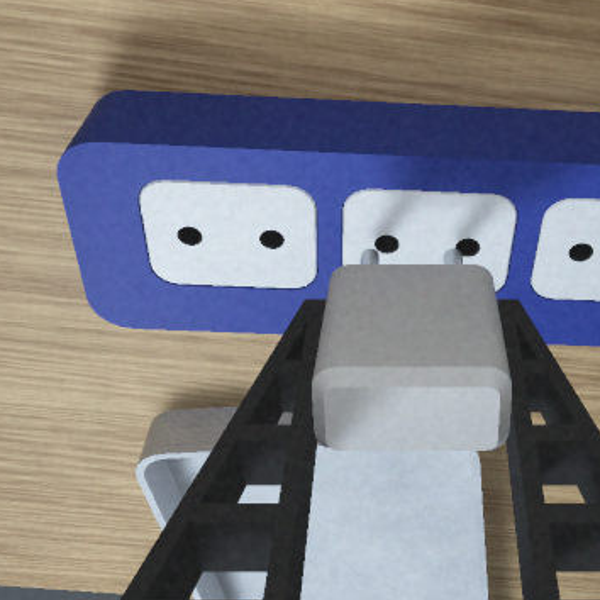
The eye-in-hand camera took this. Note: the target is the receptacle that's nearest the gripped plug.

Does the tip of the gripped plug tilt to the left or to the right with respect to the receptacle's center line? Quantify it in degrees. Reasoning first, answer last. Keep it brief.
Tip at (411, 255)
50 mm back along its center line: (411, 409)
If it were straight, that would be at (411, 448)
The difference has a component of 1.4 px to the right
At about 5.73 px/mm, that's 1.4 / 5.73 = 0.2 mm
Its tail end leans asin(0.2 / 50) = 0° that way
=> 0°
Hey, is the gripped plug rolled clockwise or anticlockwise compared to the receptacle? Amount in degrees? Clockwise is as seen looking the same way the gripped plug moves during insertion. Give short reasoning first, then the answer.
Across its tip, its midline runs from (361, 255) to (461, 255)
Matched to the receptacle, that would run from (361, 253) to (461, 257)
So it's rolled about 3° anticlockwise
=> Anticlockwise, 3°
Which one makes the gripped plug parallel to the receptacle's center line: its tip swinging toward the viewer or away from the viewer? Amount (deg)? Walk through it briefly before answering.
If it were straight, the gripped plug would be seen about 43° from end-on
It's seen about 31° from end-on
Its tail end leans 43 - 31 = 12° toward the viewer, so its tip points away from the viewer
=> Toward, 12°
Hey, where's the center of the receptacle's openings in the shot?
(427, 246)
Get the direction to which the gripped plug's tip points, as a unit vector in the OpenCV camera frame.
[0.00, -0.38, 0.93]
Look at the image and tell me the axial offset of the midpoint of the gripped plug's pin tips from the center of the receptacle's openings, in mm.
3.1 mm
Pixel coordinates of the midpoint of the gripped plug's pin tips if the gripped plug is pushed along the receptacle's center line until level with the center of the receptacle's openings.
(411, 246)
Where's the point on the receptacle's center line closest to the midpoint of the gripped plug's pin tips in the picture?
(427, 255)
